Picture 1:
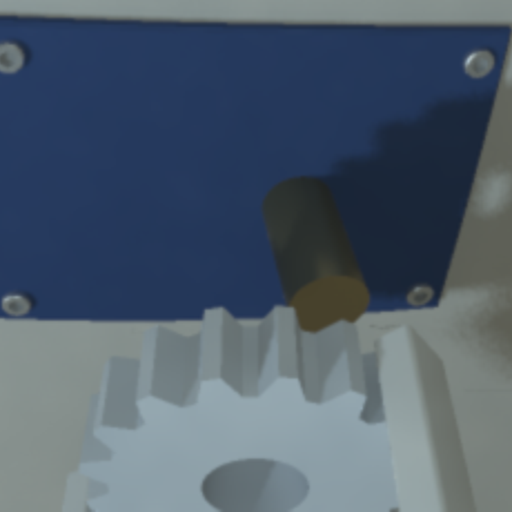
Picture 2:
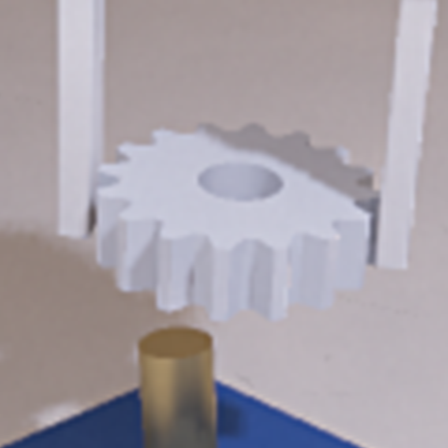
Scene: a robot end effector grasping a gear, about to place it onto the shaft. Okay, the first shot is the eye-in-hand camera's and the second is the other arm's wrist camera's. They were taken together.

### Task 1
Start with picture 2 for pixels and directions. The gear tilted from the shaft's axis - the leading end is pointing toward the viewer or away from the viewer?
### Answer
away

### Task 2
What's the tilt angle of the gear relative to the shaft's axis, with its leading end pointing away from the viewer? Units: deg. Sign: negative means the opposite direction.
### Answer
+7

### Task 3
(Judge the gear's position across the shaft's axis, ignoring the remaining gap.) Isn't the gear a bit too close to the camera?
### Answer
Yes

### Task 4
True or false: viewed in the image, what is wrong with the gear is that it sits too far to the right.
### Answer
True

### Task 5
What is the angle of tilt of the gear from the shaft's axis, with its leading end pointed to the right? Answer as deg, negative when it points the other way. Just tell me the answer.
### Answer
-4

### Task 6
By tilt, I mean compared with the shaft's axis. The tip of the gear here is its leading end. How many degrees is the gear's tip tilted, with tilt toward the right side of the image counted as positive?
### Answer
-4°

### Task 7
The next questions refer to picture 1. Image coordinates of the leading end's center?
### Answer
(254, 420)

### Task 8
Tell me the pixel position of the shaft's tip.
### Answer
(329, 305)

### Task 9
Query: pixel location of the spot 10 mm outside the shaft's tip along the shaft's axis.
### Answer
(344, 352)

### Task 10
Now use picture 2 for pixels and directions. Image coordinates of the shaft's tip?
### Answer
(175, 342)

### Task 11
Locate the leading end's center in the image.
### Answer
(236, 248)

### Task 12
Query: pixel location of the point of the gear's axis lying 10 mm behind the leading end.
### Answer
(239, 192)

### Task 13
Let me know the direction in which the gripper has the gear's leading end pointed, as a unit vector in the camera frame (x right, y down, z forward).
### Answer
[-0.10, 0.90, 0.42]

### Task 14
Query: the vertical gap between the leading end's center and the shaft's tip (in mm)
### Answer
20.4 mm

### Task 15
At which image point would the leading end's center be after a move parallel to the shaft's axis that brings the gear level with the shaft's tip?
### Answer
(240, 365)

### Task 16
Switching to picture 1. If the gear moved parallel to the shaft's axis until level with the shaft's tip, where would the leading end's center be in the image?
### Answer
(233, 316)

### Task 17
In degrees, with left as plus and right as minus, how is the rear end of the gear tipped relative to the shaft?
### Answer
+8°

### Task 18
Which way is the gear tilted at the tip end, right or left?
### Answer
Right
